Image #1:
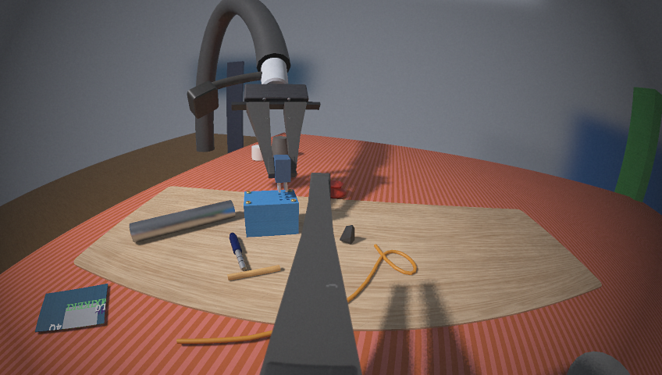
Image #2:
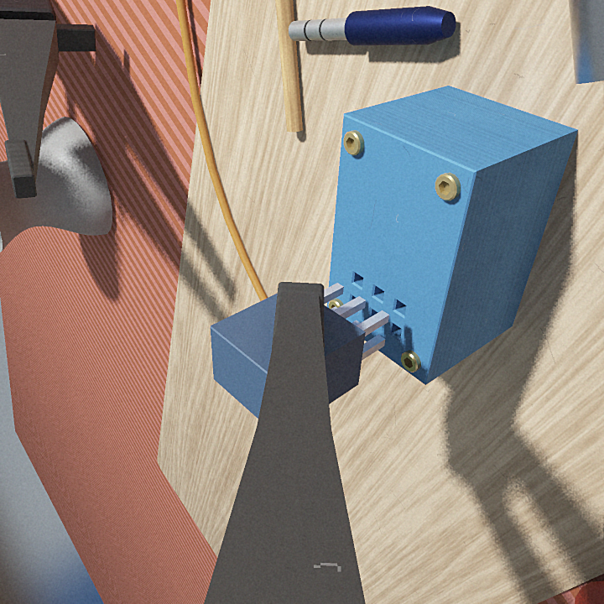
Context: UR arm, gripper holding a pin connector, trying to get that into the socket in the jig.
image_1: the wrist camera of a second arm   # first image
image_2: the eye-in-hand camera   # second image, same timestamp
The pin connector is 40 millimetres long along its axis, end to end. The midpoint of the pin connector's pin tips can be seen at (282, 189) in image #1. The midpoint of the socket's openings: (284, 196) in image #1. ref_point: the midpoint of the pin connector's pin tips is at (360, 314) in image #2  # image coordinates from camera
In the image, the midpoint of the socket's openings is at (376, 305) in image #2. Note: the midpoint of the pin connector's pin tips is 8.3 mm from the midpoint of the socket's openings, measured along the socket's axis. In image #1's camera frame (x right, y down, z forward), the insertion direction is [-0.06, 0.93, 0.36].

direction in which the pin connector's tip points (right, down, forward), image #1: [-0.04, 0.94, 0.33]
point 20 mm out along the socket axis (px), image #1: (284, 180)
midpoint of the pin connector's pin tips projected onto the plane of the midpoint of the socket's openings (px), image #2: (381, 302)
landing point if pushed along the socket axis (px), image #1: (282, 195)
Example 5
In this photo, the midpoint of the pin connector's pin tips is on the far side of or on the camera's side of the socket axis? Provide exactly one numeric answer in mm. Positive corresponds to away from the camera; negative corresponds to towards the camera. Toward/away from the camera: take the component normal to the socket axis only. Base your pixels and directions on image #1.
+2
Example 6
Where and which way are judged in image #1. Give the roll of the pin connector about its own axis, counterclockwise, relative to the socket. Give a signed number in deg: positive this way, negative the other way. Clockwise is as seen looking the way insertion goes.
+1
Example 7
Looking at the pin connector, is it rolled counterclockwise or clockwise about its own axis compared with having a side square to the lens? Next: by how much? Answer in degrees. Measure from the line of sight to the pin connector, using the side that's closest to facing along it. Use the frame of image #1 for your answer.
Unclear from this view: probably between 15° clockwise and 16° counterclockwise. I'd look again from closer, or from another side.
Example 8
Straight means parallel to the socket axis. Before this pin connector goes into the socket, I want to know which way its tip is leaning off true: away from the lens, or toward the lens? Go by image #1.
Toward the lens
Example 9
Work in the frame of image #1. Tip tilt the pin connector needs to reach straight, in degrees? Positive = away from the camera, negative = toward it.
+2°
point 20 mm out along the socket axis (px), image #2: (322, 333)
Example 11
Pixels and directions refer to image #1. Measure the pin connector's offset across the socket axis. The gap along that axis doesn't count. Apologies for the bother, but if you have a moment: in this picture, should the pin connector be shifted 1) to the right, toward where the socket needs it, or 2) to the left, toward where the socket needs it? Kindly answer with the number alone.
1
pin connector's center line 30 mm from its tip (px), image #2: (275, 363)
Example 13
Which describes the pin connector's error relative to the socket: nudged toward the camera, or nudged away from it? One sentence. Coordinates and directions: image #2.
It's nudged toward the camera.
